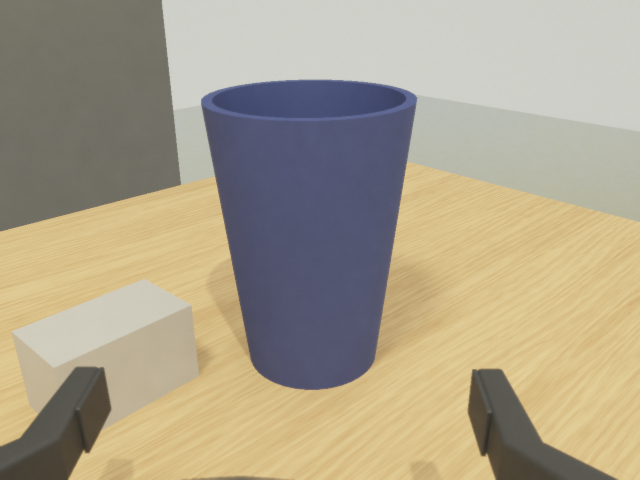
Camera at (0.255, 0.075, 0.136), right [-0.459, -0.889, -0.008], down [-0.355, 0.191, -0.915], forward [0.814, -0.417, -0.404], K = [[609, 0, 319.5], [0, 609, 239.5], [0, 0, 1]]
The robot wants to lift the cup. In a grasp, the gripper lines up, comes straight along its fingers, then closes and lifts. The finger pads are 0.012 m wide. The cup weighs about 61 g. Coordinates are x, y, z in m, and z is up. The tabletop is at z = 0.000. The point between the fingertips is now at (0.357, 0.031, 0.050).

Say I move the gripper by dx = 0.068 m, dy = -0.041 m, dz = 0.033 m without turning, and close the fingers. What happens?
It's held firmly, and lifts cleanly.
